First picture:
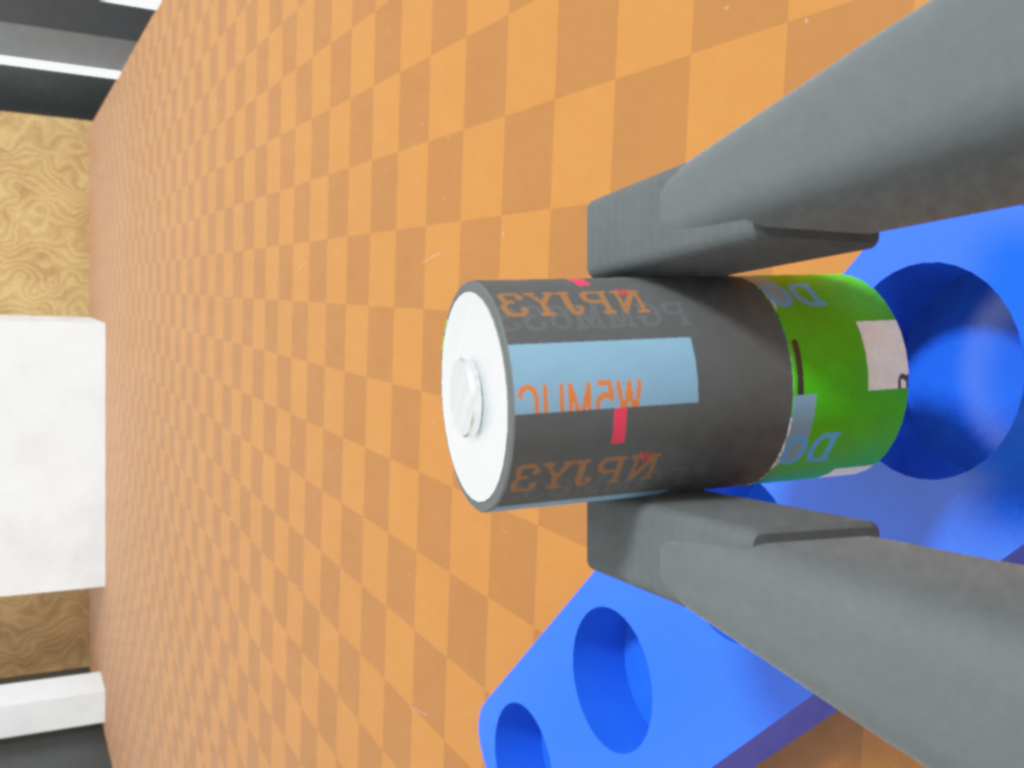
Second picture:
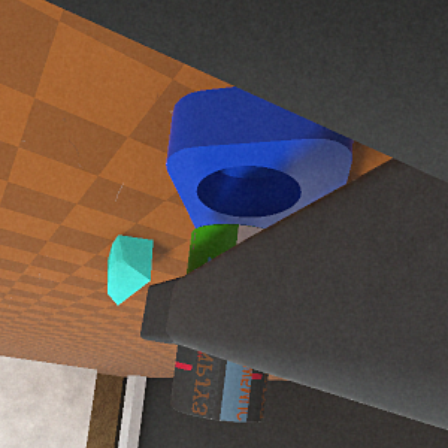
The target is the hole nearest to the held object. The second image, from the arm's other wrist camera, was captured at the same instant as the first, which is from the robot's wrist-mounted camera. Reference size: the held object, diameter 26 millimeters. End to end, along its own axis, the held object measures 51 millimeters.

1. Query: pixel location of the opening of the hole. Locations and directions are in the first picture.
x=922, y=371
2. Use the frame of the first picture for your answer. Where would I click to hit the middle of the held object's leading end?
x=838, y=374
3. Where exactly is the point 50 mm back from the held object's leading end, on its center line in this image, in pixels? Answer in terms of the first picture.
x=471, y=396
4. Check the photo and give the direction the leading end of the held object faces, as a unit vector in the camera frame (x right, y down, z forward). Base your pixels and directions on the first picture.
[0.94, -0.05, 0.34]
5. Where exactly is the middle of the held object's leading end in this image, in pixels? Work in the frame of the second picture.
x=237, y=236
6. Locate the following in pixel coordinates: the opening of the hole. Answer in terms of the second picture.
x=247, y=194
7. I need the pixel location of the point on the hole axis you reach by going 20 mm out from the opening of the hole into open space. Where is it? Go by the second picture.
x=241, y=262
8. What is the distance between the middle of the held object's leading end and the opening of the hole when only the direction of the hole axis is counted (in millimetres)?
11.0 mm
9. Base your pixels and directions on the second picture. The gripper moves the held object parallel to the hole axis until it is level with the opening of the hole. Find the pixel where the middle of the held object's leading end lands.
x=240, y=200
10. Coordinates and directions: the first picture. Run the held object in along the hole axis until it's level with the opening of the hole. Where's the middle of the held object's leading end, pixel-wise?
x=897, y=374
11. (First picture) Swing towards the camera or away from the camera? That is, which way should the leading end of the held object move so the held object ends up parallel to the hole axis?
Away
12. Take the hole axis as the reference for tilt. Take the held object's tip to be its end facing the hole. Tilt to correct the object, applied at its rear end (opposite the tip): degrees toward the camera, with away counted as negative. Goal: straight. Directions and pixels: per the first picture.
7.8°
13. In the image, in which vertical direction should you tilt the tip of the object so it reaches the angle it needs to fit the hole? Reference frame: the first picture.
Down
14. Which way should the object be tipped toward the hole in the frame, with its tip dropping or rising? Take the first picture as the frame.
dropping
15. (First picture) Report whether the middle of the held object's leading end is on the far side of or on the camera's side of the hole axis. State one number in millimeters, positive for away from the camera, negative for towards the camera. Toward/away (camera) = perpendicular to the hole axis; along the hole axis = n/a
+4.1
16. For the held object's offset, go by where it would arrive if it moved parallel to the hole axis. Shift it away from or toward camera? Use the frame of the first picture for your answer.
Toward
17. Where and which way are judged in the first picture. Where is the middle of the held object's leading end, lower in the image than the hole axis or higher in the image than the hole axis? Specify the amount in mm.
Lower, 0.4 mm
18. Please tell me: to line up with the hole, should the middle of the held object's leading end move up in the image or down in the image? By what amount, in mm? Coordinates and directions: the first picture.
Up, 0.4 mm
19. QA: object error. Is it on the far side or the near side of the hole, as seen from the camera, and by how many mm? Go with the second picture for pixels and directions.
Far side, 3.7 mm
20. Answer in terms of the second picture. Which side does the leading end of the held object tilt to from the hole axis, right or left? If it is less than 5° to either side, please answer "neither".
neither
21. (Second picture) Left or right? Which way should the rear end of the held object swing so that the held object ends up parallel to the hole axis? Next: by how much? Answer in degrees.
Right, 1.7°
